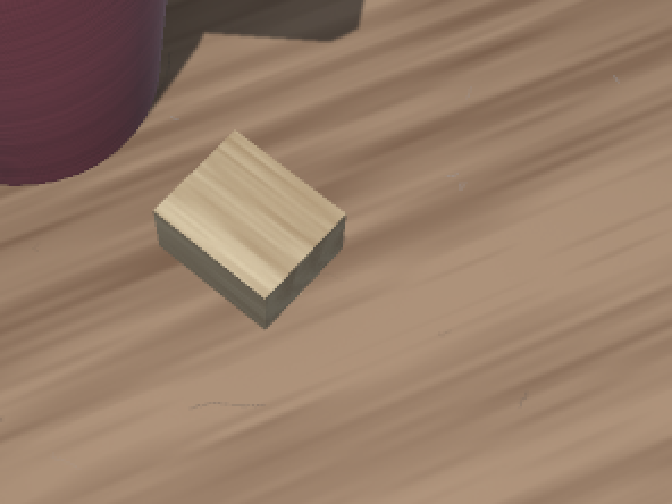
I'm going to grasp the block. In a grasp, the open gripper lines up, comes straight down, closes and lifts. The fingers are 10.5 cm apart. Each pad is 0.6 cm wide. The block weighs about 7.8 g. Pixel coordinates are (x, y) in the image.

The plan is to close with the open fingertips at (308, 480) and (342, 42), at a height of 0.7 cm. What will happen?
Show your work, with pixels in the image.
Way in: clear.
The fingers overlap it by 1.0 cm from their tips.
They meet a corner or a slope.
That's too steep for friction to hold.
Answer: It slips out as the fingers close.
